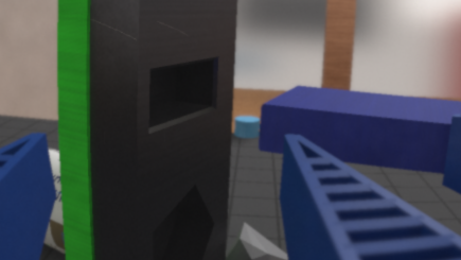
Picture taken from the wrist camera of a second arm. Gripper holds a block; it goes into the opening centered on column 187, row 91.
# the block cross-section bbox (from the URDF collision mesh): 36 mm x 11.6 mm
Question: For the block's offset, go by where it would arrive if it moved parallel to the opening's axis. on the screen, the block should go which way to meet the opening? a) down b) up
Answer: b
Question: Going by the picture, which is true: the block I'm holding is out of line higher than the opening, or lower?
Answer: lower
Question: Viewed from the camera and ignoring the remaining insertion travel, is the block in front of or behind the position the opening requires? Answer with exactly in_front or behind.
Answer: in_front
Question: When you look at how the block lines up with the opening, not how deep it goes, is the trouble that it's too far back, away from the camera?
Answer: No
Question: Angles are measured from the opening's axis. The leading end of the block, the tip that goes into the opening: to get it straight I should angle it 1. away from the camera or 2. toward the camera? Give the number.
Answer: 1
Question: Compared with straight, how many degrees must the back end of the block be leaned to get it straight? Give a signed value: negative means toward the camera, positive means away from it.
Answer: -6°
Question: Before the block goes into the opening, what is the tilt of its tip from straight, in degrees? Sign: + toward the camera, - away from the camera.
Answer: +6°
